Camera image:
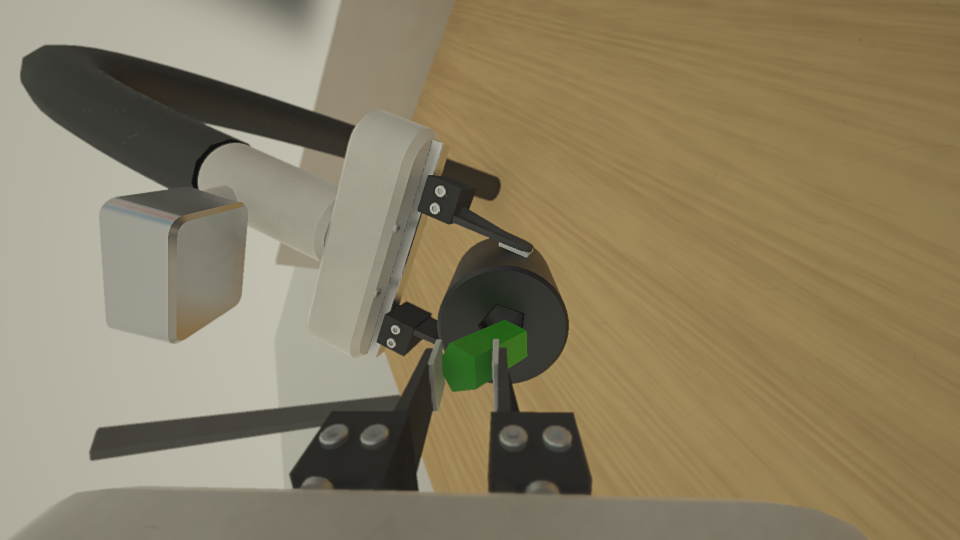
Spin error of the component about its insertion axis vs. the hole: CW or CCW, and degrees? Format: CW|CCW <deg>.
CCW 8
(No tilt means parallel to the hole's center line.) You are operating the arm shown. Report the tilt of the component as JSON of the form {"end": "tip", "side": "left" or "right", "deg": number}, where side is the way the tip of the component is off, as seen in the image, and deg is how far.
{"end": "tip", "side": "right", "deg": 31}
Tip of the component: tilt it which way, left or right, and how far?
31° to the left
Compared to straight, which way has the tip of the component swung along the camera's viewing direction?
Away from the camera
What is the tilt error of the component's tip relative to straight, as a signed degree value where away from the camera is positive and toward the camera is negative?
+11°
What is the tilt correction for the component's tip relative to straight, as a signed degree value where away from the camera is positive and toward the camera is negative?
-11°
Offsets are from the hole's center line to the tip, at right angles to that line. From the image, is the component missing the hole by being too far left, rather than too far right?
No
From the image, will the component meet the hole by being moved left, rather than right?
Yes
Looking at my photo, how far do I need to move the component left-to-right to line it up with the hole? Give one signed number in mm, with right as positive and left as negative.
-3 mm
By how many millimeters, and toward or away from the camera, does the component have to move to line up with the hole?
2 mm toward the camera.
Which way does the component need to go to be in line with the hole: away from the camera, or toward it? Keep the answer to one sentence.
It needs to go toward the camera.
